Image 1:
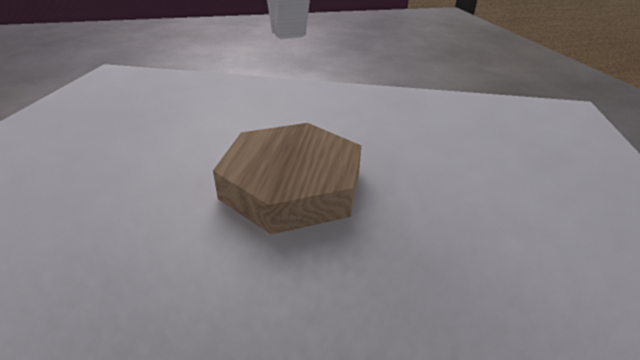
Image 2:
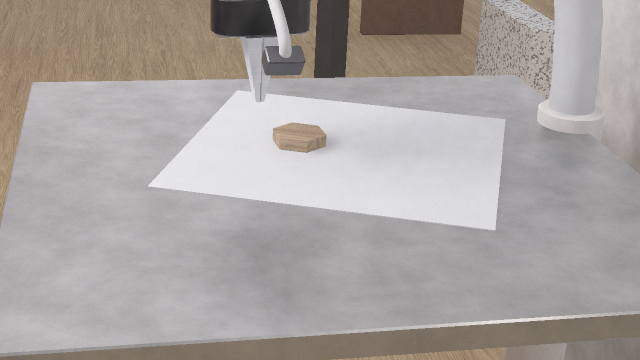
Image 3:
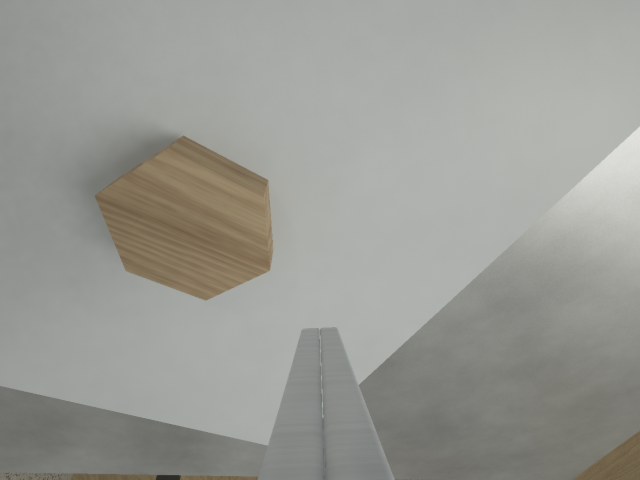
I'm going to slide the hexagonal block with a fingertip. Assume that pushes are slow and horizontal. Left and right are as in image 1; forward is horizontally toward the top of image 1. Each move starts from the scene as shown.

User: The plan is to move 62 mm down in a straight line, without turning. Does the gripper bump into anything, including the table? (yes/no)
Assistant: yes

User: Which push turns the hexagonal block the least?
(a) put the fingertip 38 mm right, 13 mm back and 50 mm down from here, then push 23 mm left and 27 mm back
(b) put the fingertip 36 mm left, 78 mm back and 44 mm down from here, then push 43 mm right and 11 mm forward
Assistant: (a)

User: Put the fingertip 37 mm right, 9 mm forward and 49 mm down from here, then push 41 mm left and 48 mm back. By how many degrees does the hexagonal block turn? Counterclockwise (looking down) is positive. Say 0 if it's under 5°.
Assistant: 26
